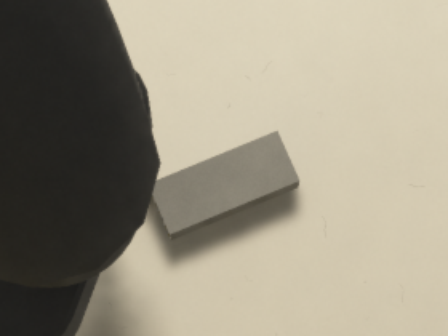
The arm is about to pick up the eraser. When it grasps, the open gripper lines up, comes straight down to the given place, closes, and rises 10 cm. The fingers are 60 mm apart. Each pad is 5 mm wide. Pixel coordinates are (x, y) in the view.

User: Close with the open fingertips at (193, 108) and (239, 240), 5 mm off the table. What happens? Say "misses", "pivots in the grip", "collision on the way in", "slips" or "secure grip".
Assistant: secure grip
